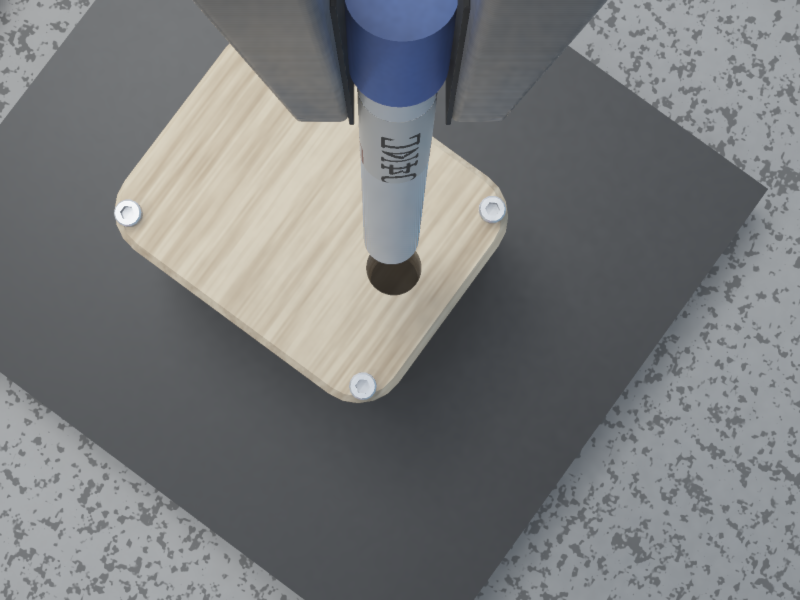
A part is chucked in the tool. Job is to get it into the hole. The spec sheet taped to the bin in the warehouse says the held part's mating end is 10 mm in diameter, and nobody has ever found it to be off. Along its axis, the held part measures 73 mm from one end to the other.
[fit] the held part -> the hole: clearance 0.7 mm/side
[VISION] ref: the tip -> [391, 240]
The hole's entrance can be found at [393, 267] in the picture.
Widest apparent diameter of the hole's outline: 55 px
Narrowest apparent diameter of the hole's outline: 55 px
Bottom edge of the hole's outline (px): [393, 295]
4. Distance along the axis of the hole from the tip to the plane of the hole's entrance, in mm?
Unclear from nearly end-on: about 5 to 24 mm. A look from the side would settle it.
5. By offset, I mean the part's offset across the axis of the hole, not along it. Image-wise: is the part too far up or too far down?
Too far up
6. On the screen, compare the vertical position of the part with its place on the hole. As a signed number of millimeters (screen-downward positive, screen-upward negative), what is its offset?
-3.2 mm
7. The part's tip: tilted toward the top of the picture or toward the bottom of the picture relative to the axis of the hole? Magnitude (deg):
Down, 14°
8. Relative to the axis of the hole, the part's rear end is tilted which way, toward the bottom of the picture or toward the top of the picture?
Up
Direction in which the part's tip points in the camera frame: [-0.02, 0.29, 0.96]
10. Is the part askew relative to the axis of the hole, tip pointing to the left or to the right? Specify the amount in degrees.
Left, 1°
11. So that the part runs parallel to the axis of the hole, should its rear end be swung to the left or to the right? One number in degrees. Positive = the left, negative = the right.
+1
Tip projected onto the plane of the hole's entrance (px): [391, 252]
